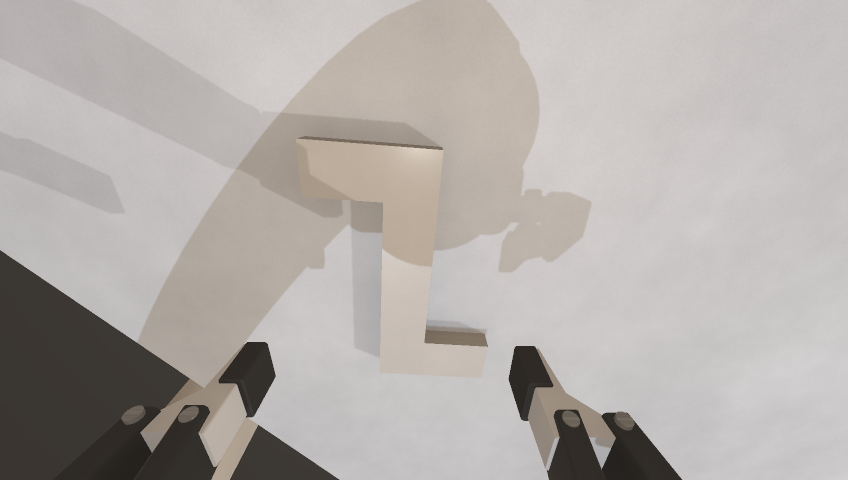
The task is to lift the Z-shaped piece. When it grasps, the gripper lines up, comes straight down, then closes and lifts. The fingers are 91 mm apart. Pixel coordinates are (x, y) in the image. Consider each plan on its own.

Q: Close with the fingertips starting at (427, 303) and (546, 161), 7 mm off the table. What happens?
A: A finger hits the Z-shaped piece on the way in.

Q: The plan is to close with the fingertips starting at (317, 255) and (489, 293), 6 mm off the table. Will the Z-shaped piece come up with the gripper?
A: Yes

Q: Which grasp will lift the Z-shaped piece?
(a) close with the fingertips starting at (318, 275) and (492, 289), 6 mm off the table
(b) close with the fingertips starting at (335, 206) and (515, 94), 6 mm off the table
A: (a)

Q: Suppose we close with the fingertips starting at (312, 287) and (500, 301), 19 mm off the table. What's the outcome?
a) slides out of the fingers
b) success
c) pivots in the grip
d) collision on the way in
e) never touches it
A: e

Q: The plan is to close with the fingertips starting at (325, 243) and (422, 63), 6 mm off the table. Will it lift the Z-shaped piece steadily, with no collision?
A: Yes.

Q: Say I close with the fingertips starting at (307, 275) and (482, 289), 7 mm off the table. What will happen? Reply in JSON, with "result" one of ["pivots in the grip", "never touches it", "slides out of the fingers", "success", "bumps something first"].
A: {"result": "success"}

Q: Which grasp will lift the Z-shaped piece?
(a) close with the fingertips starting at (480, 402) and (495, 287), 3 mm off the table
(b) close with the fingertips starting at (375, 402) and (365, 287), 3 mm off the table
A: (a)

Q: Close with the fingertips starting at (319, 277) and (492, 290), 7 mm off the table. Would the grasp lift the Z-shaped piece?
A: Yes
